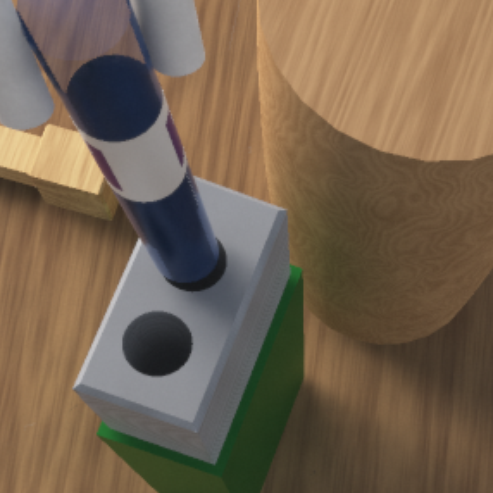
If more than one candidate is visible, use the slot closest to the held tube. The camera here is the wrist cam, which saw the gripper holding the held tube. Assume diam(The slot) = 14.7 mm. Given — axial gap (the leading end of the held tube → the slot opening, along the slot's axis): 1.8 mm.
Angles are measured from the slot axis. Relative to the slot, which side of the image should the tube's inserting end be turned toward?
Left
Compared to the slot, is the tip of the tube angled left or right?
Right.
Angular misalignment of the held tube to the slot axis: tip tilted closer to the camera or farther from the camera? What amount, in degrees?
farther, 1°
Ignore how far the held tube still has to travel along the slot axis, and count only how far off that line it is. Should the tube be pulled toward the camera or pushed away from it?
pulled
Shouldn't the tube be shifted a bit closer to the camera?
Yes
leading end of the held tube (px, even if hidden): (186, 253)
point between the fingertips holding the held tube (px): (99, 77)
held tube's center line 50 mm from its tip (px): (132, 137)
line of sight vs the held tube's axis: 24°
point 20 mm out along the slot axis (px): (180, 219)
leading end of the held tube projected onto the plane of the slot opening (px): (187, 256)
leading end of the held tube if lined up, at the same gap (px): (191, 256)
